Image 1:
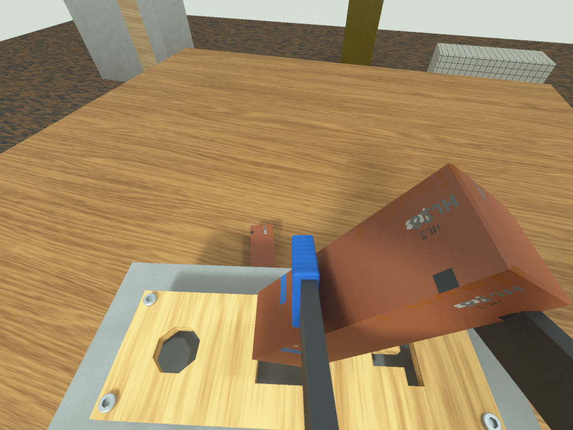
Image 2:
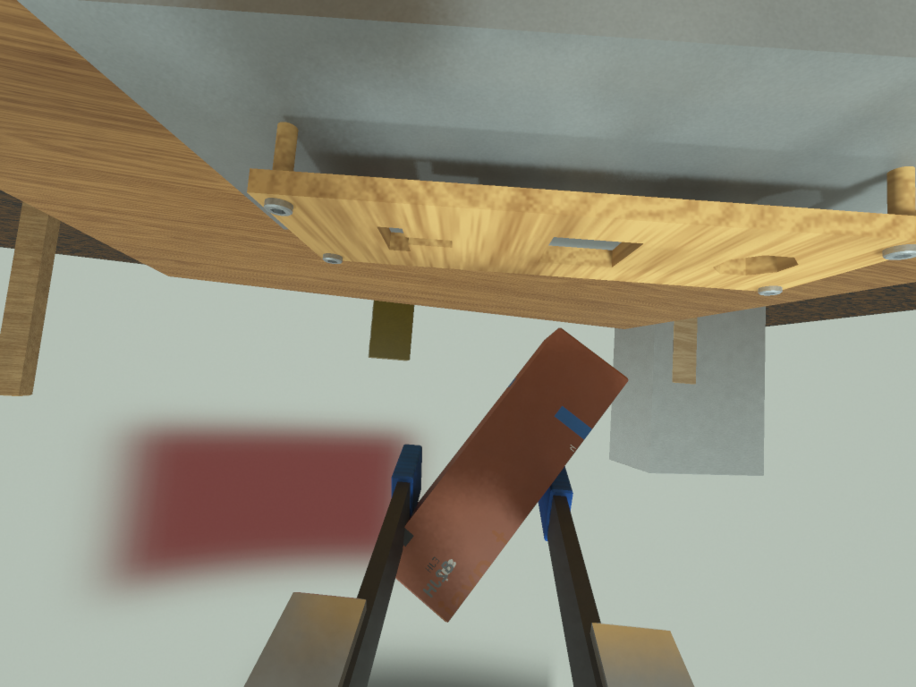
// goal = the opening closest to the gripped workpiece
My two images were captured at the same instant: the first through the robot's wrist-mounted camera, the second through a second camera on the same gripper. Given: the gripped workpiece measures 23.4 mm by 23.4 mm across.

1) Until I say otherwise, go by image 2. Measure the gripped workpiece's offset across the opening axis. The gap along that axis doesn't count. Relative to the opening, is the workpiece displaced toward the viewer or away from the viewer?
Away from the viewer
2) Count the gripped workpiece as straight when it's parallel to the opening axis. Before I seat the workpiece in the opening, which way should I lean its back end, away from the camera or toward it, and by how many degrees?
Away from the camera, by 12 degrees.
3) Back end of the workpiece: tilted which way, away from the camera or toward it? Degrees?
Toward the camera, 12°
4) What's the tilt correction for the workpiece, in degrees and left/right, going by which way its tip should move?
32° left
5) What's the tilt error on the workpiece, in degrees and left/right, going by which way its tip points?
32° right
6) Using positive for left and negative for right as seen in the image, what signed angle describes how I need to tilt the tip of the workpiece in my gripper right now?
32°
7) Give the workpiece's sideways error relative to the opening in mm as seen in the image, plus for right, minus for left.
+1 mm
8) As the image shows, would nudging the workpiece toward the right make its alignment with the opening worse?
Yes
